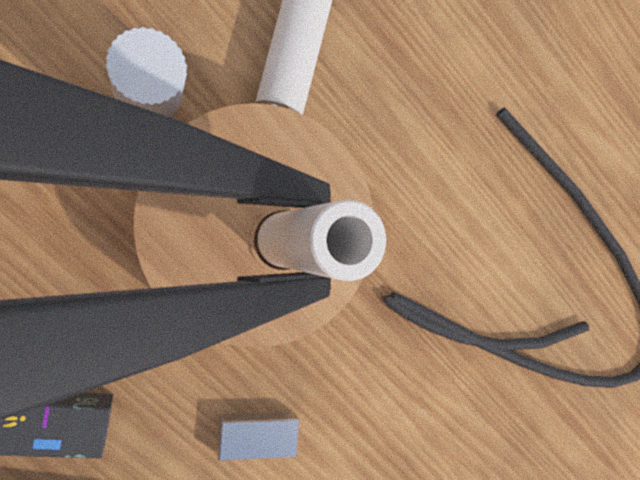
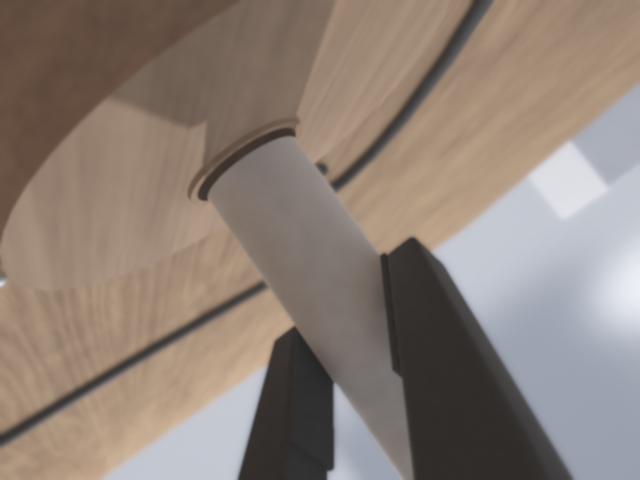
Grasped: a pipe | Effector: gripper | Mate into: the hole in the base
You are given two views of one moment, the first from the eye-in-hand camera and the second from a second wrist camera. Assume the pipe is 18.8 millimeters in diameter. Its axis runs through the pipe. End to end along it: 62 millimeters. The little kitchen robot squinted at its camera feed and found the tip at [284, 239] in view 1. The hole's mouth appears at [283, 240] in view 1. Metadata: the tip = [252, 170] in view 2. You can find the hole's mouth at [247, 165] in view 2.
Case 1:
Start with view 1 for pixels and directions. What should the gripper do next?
It's lined up and straight, so slide it straight in.
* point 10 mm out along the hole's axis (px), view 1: [290, 240]
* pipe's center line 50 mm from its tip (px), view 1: [332, 240]
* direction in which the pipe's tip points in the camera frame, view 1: [-0.31, 0.00, 0.95]
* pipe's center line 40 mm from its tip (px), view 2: [386, 358]
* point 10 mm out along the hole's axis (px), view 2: [279, 210]
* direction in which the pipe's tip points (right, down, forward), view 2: [-0.57, -0.80, 0.15]
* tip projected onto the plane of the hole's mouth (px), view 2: [248, 164]
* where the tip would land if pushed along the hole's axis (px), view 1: [283, 239]
